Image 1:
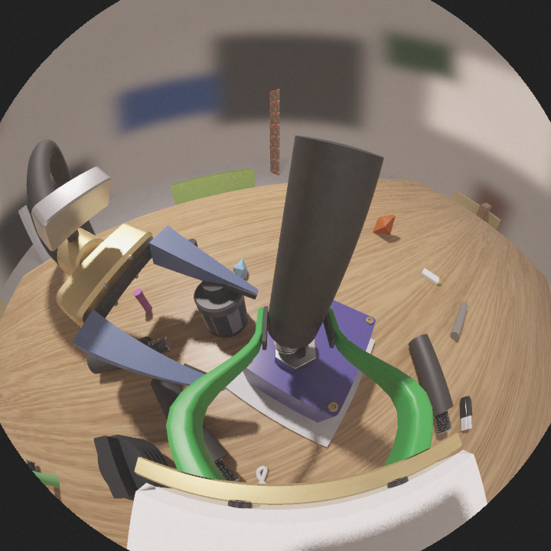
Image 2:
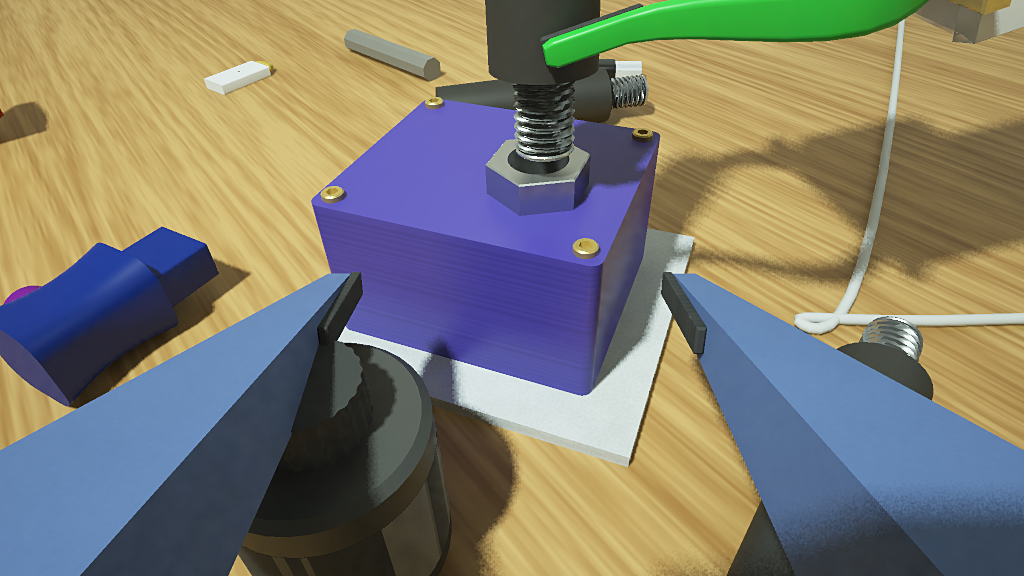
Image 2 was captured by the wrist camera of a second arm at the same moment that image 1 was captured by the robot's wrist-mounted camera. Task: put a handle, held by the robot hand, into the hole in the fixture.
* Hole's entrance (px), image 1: (295, 347)
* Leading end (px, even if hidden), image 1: (286, 343)
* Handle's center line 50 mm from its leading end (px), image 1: (303, 289)
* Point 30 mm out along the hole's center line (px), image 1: (300, 322)
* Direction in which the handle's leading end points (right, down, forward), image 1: [-0.10, 0.73, 0.67]
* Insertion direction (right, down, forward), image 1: [0.00, 0.74, 0.67]
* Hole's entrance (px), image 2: (538, 158)
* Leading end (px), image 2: (544, 150)
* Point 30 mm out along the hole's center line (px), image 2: (538, 51)
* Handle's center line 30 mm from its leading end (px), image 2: (543, 32)
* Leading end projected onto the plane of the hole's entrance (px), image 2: (544, 169)
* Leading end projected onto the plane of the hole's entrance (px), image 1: (286, 347)
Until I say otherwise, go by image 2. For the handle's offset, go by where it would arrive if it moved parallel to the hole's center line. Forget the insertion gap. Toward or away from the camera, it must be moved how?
Away from the camera
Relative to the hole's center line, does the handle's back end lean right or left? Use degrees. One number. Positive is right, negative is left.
-1
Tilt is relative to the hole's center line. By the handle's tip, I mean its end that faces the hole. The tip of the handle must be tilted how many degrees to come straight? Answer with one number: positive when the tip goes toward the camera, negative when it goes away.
-6°
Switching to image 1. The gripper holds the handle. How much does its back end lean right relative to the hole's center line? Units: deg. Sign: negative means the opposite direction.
+6
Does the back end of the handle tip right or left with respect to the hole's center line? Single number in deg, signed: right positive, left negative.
+6
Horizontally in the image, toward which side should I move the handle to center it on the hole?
The right.
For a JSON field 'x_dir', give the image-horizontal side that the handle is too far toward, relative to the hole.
left
